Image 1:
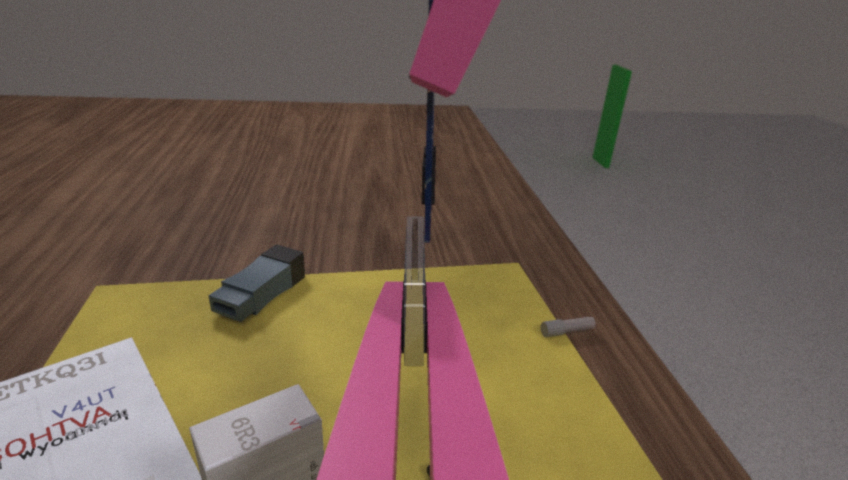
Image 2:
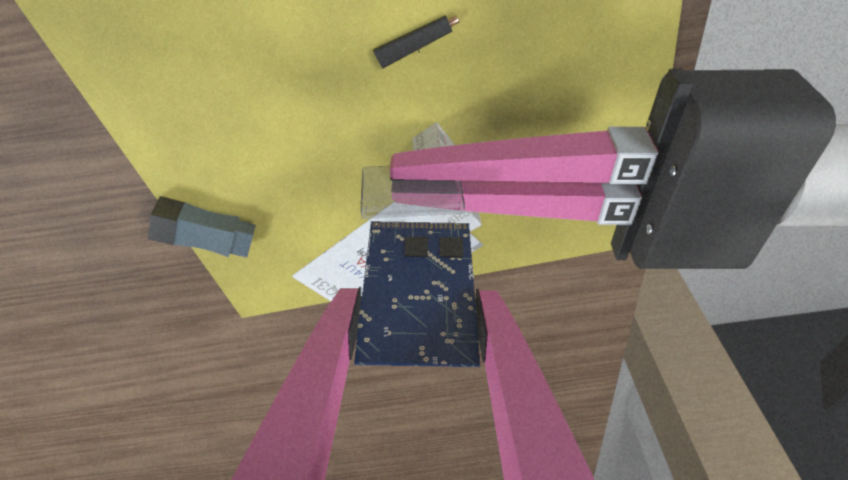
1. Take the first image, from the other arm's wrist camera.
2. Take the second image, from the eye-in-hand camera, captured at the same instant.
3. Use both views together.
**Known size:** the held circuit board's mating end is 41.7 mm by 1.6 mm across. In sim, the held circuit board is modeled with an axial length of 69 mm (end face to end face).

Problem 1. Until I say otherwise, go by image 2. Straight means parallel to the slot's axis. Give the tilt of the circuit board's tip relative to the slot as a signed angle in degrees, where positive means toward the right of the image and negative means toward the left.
+4°
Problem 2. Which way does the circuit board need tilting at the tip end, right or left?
Left
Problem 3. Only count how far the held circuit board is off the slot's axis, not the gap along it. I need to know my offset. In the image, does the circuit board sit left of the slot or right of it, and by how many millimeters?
Right of it, 3 mm
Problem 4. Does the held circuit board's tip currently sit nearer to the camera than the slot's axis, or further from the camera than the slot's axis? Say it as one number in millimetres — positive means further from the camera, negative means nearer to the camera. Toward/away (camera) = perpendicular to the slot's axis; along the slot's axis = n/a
-4
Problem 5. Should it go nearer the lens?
No
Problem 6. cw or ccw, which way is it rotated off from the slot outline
cw
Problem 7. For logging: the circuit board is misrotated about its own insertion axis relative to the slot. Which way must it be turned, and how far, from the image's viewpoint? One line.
counterclockwise 2 degrees
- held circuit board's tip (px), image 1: [428, 215]
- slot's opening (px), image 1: [414, 245]
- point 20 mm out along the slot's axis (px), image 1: [415, 189]
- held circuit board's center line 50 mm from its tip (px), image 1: [432, 44]
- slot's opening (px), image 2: [413, 211]
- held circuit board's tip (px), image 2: [420, 223]
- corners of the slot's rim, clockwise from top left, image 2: [365, 212], [460, 207], [460, 211], [366, 215]
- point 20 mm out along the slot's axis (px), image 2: [414, 243]
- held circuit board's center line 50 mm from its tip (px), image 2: [418, 318]
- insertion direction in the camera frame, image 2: [-0.06, -0.71, 0.70]
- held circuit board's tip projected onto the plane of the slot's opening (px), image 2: [418, 204]
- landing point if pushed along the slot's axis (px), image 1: [427, 249]
